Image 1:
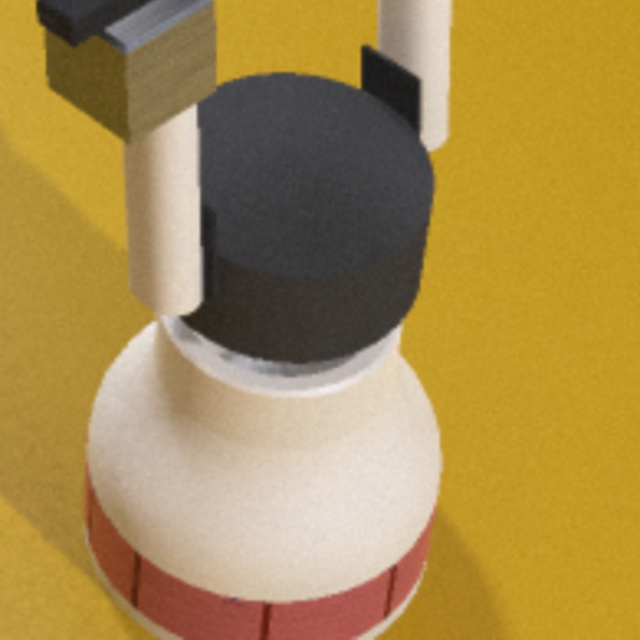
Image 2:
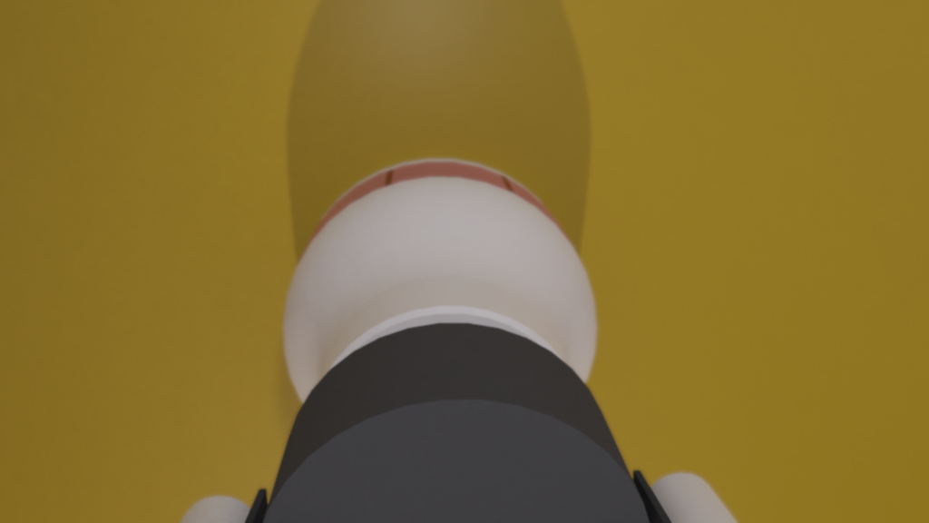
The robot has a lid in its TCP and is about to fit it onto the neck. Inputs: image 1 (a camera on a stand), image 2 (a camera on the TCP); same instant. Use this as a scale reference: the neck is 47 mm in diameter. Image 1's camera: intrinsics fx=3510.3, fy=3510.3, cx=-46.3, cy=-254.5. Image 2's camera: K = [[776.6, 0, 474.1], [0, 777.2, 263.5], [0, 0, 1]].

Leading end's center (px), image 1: (285, 258)
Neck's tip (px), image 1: (281, 298)
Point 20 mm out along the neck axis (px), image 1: (289, 227)
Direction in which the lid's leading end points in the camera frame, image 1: [-0.02, 0.77, 0.64]
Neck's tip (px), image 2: (448, 435)
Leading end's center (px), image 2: (450, 472)
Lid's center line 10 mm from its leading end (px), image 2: (452, 511)
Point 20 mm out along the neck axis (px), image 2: (453, 505)
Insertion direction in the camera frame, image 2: [-0.07, -0.31, 0.95]
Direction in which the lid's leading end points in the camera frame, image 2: [-0.07, -0.31, 0.95]
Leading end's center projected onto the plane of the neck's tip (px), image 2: (447, 435)
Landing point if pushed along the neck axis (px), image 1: (280, 299)

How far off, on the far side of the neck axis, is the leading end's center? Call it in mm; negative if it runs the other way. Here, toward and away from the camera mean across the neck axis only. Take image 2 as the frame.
0
